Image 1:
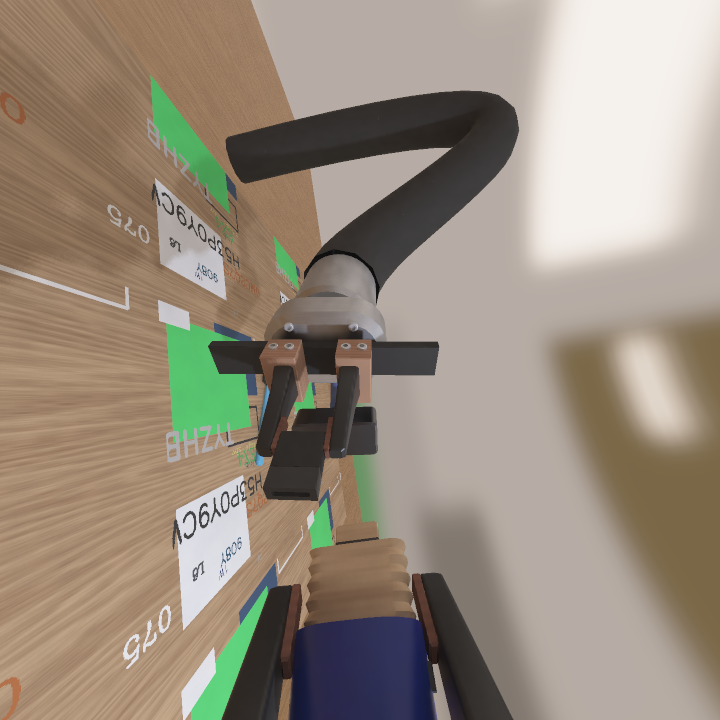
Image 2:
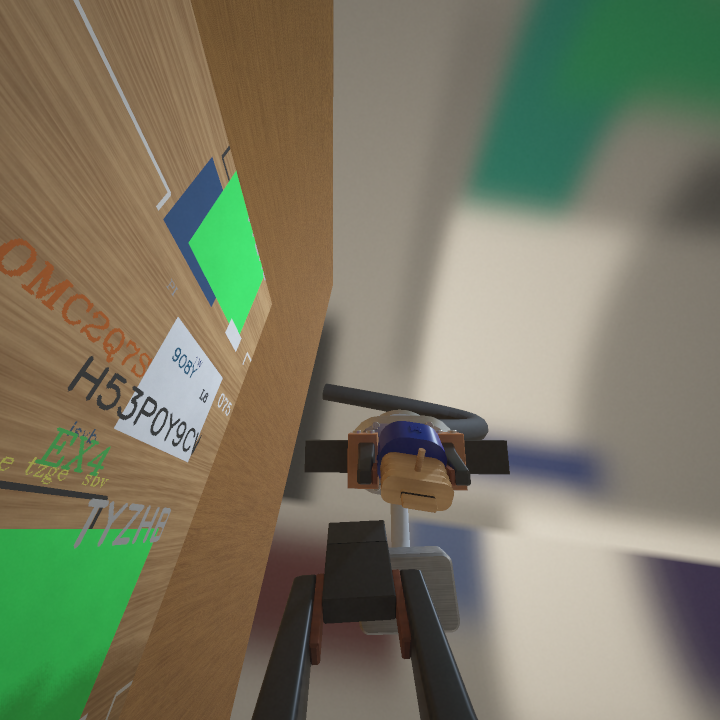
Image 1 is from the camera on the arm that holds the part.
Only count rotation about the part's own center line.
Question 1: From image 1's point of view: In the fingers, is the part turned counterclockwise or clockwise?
counterclockwise
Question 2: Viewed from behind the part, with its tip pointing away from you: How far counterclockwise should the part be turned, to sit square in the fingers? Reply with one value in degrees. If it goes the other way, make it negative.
-10
